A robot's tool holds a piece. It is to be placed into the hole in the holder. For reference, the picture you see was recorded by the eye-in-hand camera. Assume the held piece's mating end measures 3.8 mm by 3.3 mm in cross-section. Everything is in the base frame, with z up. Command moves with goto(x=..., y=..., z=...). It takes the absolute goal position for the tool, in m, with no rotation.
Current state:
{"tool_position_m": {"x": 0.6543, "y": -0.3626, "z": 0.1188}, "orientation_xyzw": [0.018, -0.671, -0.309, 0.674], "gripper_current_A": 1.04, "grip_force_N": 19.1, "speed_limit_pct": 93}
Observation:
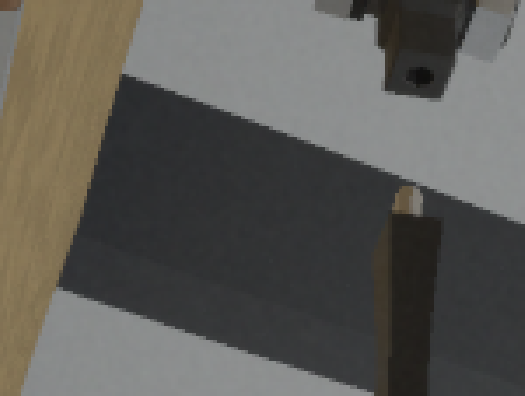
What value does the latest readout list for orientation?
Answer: [0.018, -0.671, -0.309, 0.674]
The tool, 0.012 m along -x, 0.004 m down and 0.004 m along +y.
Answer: goto(x=0.6423, y=-0.3586, z=0.1148)
